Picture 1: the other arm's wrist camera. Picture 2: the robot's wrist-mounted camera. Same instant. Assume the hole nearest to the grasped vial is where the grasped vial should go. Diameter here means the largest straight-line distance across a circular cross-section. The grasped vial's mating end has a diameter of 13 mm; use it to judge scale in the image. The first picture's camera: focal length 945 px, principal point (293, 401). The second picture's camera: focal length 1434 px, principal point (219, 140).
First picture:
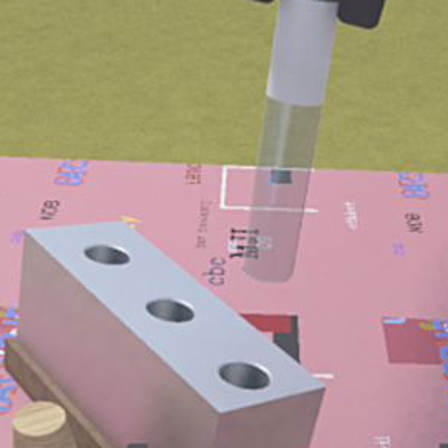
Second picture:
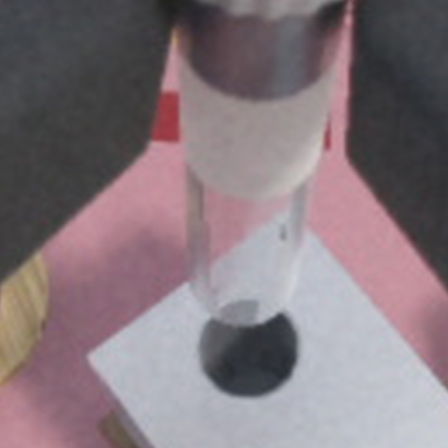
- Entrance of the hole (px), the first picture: (245, 374)
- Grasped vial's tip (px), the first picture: (266, 273)
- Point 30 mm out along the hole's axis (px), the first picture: (267, 274)
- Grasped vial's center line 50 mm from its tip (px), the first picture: (299, 69)
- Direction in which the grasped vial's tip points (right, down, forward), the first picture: [-0.16, 0.85, 0.50]
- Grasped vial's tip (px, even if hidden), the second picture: (241, 275)
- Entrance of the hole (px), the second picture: (248, 346)
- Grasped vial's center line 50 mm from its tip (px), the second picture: (253, 106)
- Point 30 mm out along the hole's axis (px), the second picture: (239, 277)
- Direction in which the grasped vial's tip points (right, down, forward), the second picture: [-0.01, 0.38, 0.92]
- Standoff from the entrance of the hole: 30.2 mm
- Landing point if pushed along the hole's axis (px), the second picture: (250, 345)
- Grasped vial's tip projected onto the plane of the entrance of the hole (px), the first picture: (244, 374)
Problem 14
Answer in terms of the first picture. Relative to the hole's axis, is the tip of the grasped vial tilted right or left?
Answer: Right
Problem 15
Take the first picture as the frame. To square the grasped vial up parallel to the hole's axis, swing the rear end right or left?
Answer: Right
